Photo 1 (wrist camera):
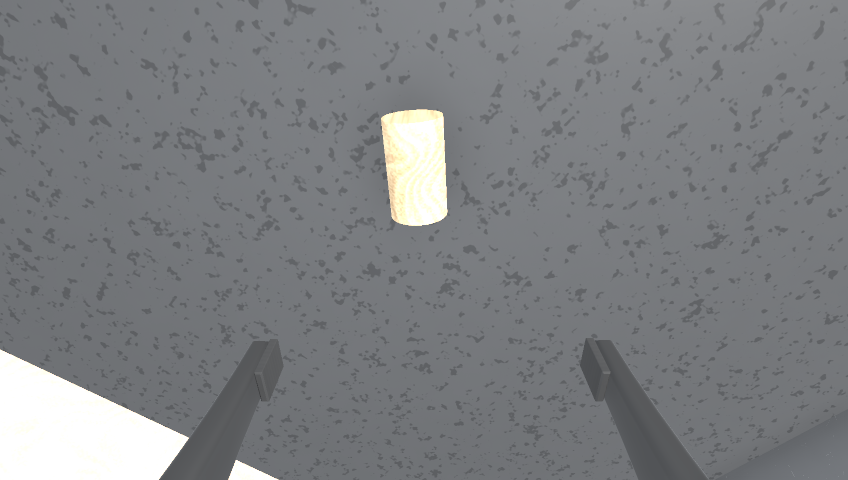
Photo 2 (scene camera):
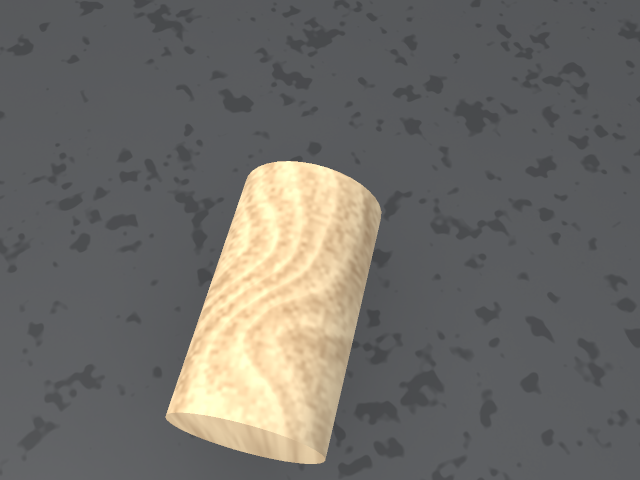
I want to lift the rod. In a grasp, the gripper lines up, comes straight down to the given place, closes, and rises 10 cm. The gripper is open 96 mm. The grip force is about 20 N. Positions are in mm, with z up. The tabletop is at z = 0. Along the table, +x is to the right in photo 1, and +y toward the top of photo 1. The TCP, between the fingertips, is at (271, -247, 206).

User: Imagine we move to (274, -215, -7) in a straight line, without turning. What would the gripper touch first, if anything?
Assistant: The table
